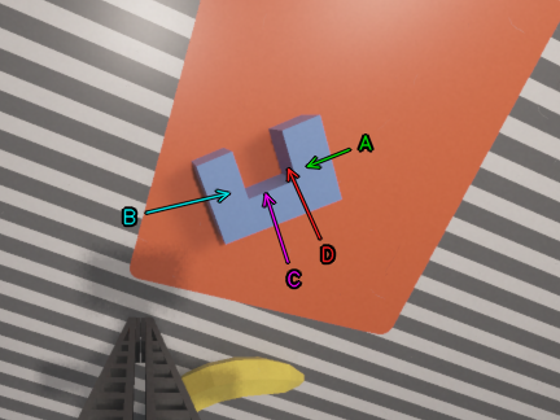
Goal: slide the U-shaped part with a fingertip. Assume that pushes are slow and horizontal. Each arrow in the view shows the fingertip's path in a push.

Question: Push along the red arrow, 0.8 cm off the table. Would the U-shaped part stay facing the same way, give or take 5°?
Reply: No.
